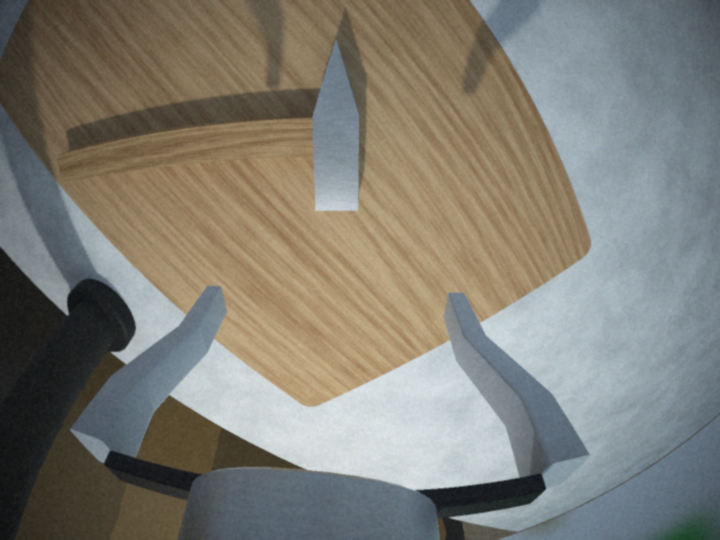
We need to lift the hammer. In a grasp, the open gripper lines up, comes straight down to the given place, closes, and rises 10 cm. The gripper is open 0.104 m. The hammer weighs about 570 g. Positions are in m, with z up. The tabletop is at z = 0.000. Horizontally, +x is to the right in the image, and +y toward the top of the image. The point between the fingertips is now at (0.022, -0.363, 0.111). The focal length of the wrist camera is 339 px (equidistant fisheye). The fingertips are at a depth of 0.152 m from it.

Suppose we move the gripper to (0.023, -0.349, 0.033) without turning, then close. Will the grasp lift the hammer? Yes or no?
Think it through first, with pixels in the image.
Open fingertips: (262, 210) and (424, 213)
Their height above the table: 0.033 m
Way in: clear.
Between the pads: nothing. They close 0.005 m short of it.
Answer: No

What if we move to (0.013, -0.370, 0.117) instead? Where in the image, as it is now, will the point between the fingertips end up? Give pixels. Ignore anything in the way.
(311, 324)

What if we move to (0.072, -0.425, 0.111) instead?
(424, 388)

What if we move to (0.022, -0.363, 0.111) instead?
(332, 303)

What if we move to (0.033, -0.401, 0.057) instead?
(357, 300)

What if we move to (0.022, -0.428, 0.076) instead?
(341, 350)

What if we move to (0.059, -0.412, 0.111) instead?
(406, 374)

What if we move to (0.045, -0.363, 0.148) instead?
(390, 364)

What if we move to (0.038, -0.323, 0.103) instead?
(369, 214)
